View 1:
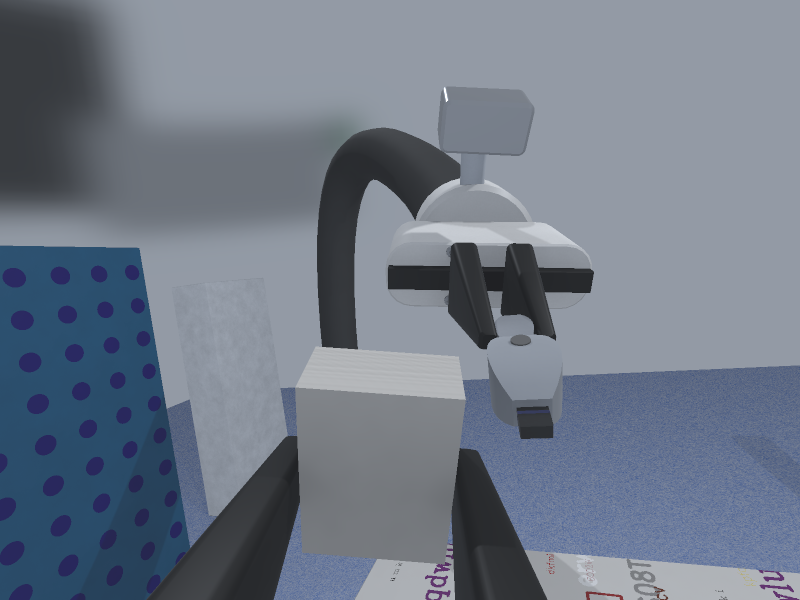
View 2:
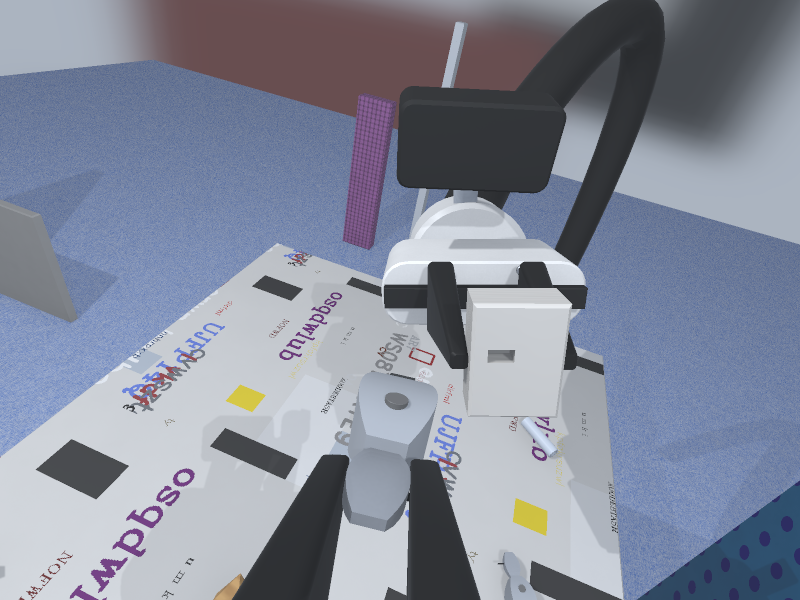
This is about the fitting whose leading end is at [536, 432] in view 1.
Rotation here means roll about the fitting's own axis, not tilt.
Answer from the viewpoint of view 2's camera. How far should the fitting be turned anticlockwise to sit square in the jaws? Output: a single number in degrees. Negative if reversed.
9
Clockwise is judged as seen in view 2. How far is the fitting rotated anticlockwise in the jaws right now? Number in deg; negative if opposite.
-9
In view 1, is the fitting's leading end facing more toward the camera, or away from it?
toward
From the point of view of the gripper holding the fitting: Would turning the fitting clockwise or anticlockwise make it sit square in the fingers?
anticlockwise
